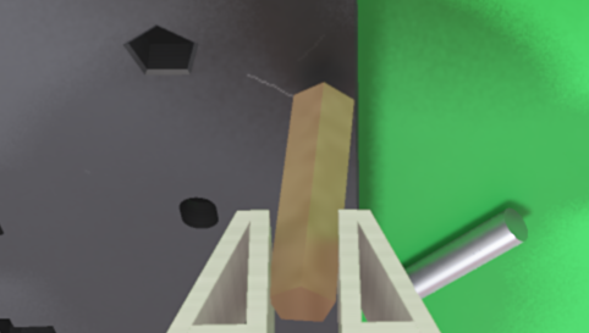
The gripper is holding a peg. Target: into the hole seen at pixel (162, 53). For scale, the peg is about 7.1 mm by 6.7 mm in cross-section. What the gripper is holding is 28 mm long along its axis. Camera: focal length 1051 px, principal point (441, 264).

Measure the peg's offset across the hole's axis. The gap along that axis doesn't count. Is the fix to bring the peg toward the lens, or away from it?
Toward the lens, 4.2 mm.
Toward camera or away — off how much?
4.2 mm away from the camera.
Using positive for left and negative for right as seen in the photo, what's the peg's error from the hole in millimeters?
-18.6 mm
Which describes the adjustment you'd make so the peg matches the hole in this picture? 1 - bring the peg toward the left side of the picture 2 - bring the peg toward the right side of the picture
1
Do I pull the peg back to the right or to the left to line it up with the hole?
left
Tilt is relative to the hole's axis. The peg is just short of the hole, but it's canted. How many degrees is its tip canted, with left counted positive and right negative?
-5°
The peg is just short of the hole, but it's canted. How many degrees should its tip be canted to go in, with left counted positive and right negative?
+5°
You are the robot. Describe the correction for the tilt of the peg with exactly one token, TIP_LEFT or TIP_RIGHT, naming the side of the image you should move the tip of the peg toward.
TIP_LEFT
